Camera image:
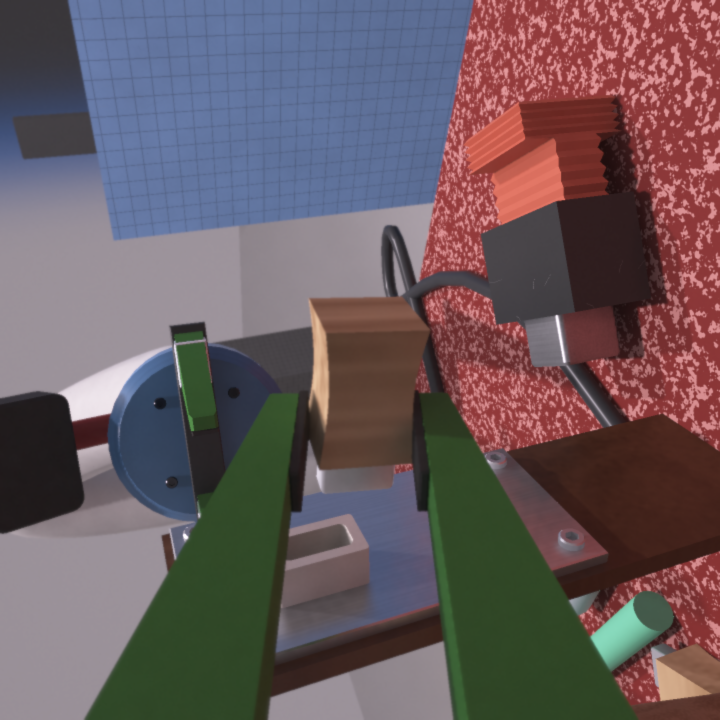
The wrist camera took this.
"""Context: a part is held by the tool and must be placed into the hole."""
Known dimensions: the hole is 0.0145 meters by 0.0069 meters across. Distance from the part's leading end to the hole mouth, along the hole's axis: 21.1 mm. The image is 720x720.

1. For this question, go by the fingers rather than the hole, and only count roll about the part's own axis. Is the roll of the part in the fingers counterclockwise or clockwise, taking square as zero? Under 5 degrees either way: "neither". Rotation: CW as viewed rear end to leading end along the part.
Counterclockwise

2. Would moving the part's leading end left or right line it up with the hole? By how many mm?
7.9 mm left

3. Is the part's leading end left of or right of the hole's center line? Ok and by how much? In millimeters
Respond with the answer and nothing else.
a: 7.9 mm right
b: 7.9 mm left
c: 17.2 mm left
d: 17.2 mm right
a

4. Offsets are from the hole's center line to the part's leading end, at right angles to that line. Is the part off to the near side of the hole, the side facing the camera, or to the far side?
near

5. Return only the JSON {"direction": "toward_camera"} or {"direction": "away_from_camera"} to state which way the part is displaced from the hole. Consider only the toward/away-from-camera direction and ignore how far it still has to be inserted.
{"direction": "toward_camera"}

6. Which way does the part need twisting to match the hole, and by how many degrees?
Counterclockwise, 7°

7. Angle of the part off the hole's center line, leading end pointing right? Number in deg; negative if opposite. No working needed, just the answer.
-5

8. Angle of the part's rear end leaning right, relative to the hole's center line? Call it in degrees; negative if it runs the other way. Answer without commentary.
5

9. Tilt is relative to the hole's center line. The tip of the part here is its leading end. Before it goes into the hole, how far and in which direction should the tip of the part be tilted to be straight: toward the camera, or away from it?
2° away from the camera

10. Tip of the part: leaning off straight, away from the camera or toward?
Toward

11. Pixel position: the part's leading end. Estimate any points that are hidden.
[354, 483]

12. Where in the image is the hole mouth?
[315, 541]

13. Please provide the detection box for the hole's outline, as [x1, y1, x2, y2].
[275, 522, 355, 562]

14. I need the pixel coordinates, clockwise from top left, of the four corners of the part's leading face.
[317, 478], [384, 472], [391, 488], [322, 494]

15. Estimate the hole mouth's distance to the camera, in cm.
14.5 cm

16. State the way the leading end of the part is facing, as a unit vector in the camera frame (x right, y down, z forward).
[-0.07, 0.91, 0.41]

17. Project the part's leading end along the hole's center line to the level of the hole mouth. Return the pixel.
[357, 575]
